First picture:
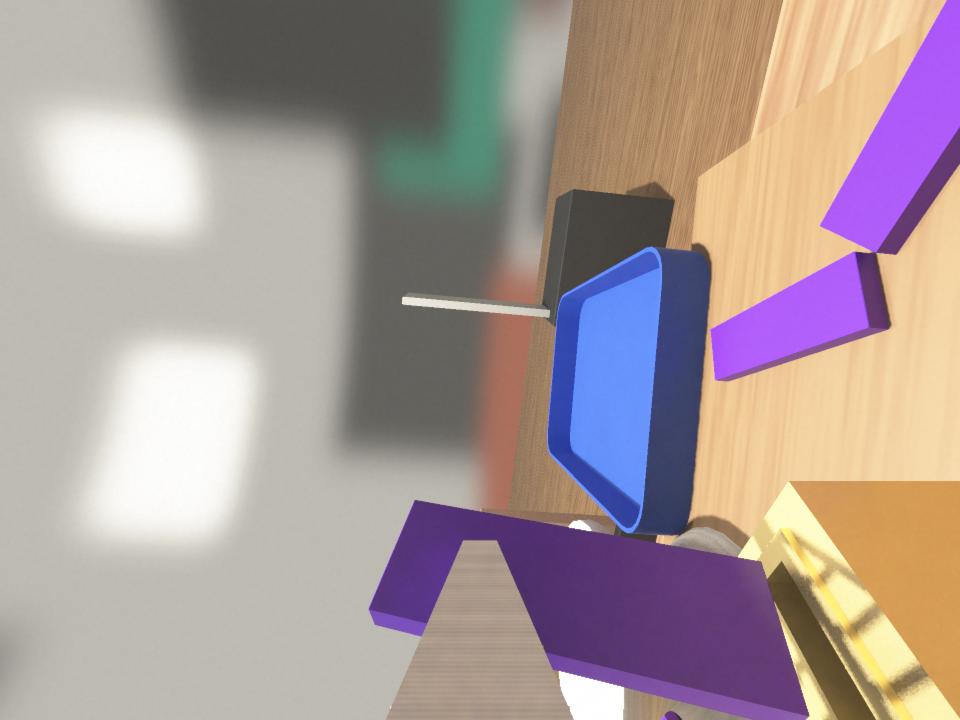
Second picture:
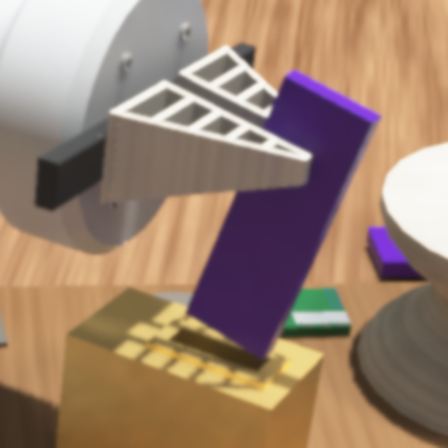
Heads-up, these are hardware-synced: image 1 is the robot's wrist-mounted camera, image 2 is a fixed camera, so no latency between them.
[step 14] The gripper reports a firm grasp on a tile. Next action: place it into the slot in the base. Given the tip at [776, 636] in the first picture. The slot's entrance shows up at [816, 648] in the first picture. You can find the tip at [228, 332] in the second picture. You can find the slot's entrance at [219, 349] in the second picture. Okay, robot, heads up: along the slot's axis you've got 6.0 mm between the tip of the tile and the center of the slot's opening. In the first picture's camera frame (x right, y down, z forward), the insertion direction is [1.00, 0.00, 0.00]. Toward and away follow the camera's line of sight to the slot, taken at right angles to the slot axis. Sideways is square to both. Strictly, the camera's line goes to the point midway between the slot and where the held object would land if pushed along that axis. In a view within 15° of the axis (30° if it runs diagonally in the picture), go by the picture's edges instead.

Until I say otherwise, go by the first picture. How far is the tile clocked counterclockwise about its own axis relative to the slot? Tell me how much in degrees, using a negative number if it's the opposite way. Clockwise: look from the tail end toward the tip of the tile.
+1
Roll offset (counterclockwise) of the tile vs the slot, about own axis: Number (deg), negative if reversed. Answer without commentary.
+1
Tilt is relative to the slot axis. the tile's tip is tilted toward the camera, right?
yes
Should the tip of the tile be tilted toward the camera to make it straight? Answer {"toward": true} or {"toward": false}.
{"toward": false}
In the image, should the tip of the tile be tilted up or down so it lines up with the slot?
up
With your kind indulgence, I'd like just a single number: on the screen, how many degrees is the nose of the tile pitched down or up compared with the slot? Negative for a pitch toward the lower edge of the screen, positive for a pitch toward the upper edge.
-11°
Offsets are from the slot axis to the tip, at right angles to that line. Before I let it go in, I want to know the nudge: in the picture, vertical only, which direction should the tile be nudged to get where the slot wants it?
Down
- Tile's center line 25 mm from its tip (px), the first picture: [636, 607]
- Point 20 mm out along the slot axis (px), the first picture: [707, 648]
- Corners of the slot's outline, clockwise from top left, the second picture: [167, 339], [182, 327], [271, 358], [257, 371]
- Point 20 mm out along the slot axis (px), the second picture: [227, 286]
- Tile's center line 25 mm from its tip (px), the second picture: [260, 260]
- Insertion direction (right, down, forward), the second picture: [-0.10, 0.88, 0.46]
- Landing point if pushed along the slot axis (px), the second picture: [225, 351]
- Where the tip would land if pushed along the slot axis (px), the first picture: [808, 636]
